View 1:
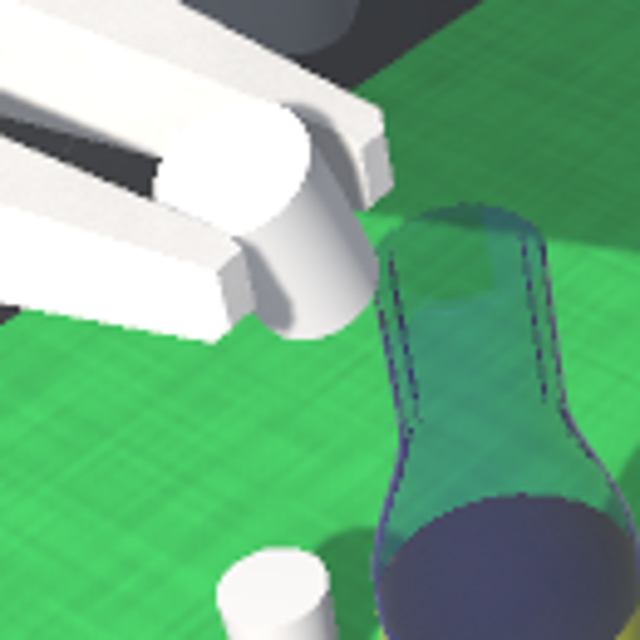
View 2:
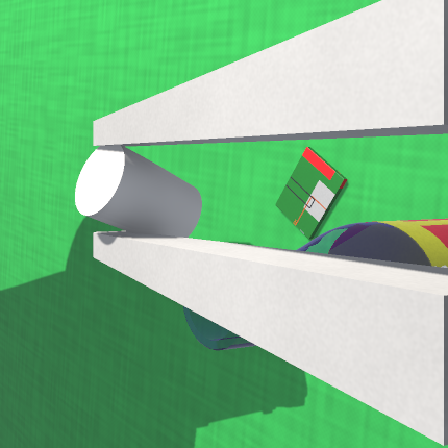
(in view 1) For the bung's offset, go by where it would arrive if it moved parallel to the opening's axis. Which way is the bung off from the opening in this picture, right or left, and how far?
Left, 17.8 mm
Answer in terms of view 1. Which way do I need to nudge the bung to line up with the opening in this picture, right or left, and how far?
Right, 17.8 mm
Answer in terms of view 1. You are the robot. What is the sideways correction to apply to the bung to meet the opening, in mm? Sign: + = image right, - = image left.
+17.8 mm
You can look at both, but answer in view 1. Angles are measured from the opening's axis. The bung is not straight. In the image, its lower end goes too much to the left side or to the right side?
right
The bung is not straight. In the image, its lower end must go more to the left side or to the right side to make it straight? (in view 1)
left
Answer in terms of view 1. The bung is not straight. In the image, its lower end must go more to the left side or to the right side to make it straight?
left
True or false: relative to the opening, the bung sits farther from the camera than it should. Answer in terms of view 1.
False
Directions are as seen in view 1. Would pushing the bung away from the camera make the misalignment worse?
No
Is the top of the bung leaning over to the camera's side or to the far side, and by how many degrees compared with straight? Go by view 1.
To the camera's side, 16 degrees.
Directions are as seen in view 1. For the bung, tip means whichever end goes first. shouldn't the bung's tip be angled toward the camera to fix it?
yes
